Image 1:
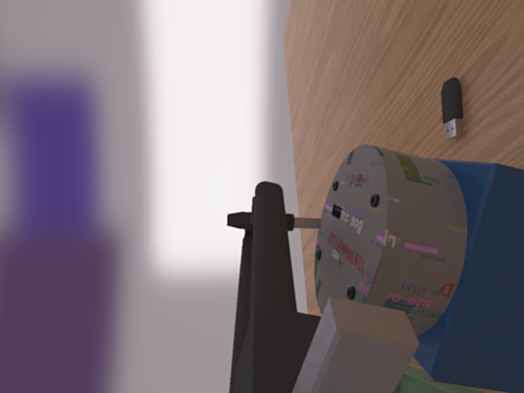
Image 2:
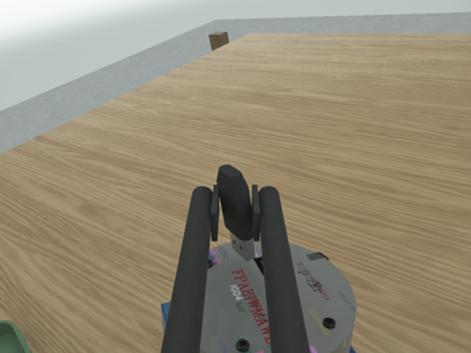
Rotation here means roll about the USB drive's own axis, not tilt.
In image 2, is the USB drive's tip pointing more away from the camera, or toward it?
away
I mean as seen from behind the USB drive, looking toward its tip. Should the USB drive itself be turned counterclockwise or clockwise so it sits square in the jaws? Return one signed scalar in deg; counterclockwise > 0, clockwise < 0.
-31.7
